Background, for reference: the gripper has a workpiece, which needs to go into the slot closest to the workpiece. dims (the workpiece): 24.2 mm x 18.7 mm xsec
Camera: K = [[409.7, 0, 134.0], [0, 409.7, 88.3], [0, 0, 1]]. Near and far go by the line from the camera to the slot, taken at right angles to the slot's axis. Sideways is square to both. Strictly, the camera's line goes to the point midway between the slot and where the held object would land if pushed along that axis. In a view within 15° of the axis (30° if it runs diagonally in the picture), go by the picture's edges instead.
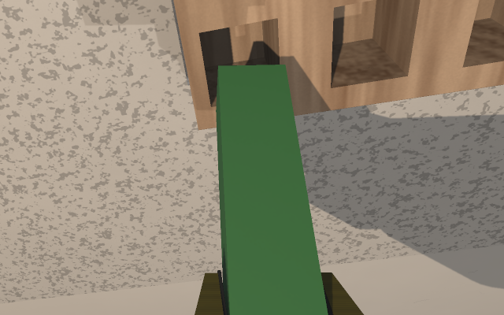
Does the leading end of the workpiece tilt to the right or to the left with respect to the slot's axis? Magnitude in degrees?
Right, 10 degrees
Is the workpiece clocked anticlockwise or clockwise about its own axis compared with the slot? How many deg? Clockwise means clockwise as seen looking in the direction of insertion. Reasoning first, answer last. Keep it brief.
Across its leading end, its midline runs from (216, 89) to (278, 88)
Matched to the slot, that would run from (217, 91) to (279, 86)
So it's rolled about 7° clockwise
=> Clockwise, 7 degrees
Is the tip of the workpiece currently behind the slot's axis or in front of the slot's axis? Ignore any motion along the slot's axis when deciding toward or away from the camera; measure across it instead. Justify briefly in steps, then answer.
Leading end at (247, 89), slot at (241, 65)
Gap along the axis ≈ 4.8 mm
Pushed straight in, it lands at (244, 80)
Its miss has a component of 14.9 px away from the viewer
Scale that way ≈ 2.61 px/mm
Offset = 14.9 / 2.61 = 5.7 mm
=> Behind
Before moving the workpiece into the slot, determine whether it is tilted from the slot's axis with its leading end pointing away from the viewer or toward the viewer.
Toward
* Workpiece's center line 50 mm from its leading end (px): (264, 258)
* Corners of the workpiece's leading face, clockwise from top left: (218, 65), (285, 63), (273, 110), (215, 110)
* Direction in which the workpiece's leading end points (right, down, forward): [0.08, -0.81, 0.58]
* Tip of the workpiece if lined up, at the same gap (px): (244, 74)
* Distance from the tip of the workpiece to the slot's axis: 5.7 mm
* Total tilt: 20 degrees
